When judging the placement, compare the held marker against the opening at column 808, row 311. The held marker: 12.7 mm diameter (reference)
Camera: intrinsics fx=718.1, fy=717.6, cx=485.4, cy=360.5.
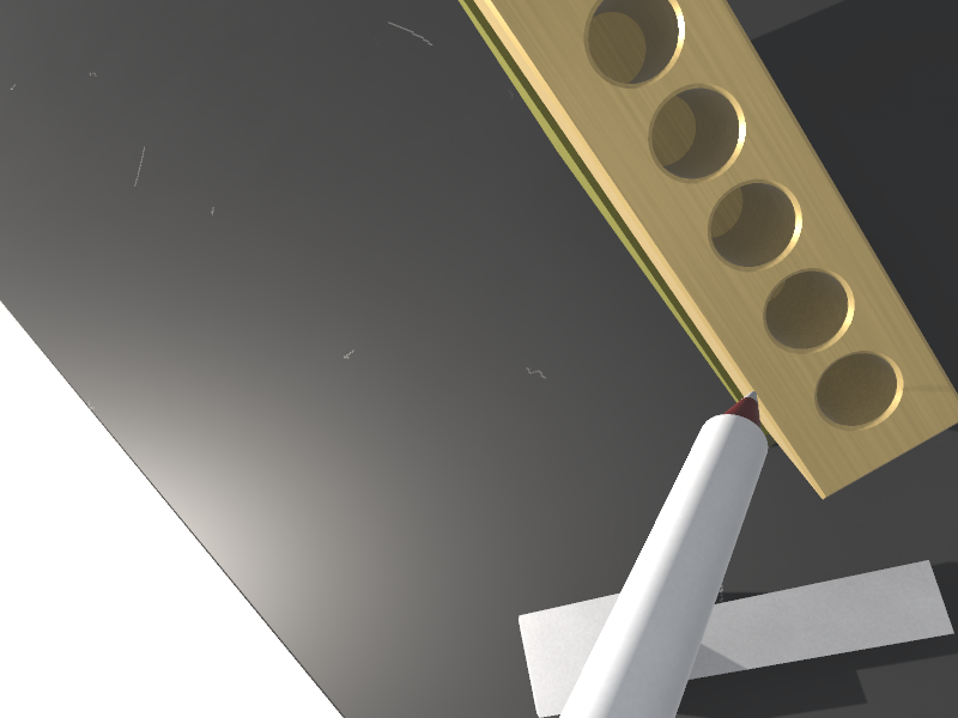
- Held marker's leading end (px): [753, 393]
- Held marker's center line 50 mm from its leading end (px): [688, 547]
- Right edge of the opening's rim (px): [849, 312]
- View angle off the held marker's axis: 32°
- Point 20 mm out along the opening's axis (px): [851, 340]
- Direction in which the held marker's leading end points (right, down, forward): [0.48, -0.46, 0.74]
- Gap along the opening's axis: 2 mm
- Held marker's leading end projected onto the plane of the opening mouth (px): [750, 390]
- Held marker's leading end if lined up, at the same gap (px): [812, 314]
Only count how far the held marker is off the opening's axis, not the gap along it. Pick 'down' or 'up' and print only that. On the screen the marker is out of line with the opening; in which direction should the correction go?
up
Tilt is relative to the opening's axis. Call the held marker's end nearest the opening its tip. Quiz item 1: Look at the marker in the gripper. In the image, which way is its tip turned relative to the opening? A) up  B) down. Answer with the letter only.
A
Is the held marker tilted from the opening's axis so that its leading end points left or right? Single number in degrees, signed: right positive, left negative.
27
